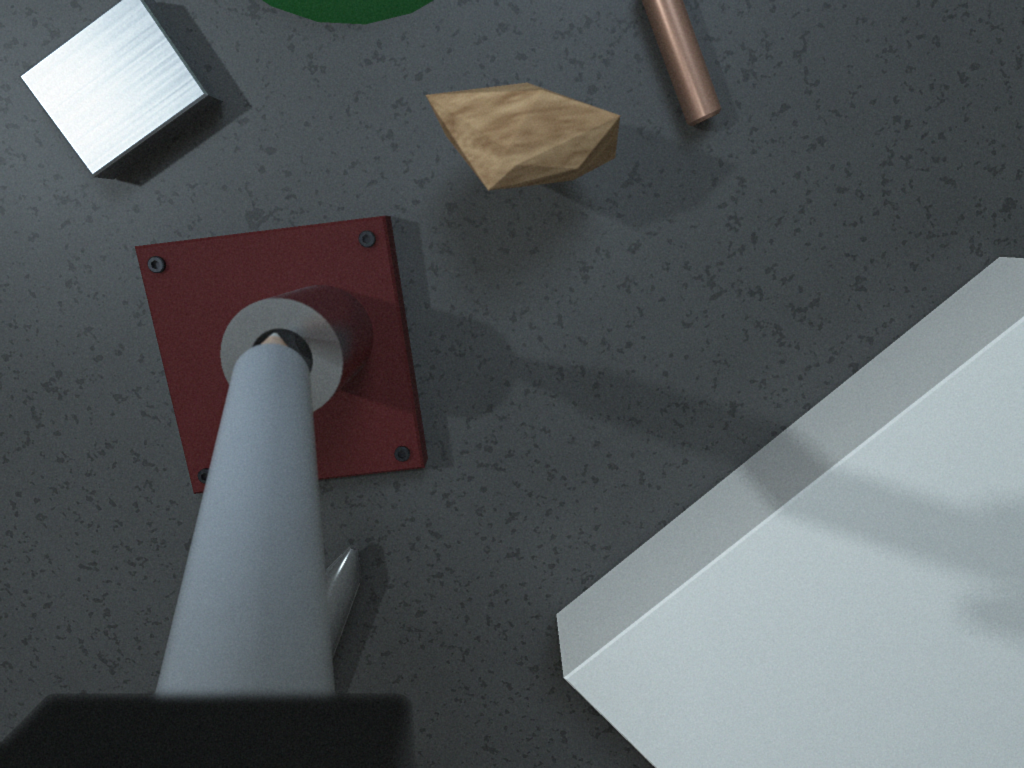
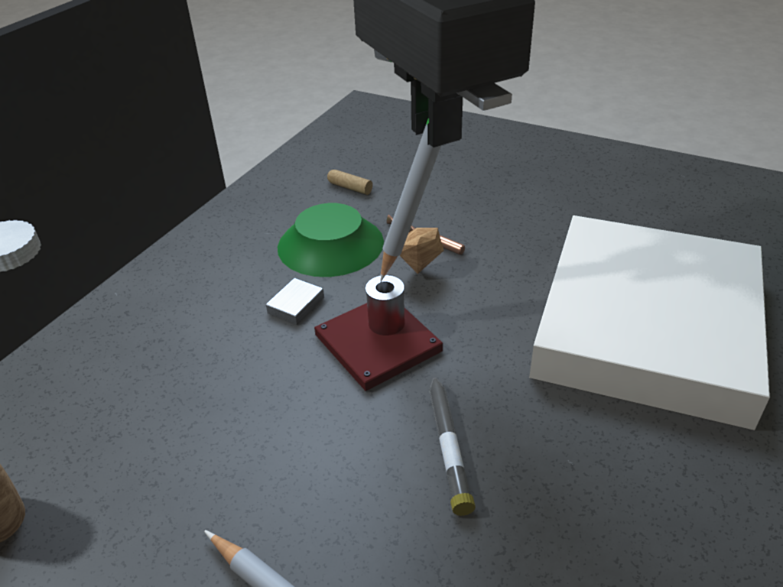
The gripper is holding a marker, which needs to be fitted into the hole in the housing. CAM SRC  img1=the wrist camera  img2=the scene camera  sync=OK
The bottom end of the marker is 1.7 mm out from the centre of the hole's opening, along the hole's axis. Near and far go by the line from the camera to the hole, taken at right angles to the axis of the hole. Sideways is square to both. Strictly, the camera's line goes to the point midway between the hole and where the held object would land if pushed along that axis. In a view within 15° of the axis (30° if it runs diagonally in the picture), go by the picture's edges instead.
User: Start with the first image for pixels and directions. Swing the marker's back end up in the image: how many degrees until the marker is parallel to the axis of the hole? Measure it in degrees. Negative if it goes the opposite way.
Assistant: 14
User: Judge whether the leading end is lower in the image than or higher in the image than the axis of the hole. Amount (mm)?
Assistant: 5 mm higher
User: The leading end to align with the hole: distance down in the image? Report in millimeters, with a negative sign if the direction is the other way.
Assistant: 5
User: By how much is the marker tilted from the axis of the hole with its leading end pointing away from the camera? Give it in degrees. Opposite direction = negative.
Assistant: 12
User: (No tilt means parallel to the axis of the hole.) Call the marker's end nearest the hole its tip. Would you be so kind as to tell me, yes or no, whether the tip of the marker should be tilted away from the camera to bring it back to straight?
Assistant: No
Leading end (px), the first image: [275, 335]
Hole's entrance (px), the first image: [281, 359]
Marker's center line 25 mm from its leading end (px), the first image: [272, 371]
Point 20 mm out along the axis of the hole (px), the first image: [248, 378]
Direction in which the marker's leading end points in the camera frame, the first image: [-0.29, -0.34, 0.90]
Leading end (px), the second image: [380, 281]
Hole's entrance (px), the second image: [384, 287]
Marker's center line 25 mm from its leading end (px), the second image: [390, 254]
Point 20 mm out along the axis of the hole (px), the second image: [383, 265]
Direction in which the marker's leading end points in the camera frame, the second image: [-0.29, 0.75, 0.59]
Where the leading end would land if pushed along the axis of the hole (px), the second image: [380, 283]
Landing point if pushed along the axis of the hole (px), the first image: [277, 334]
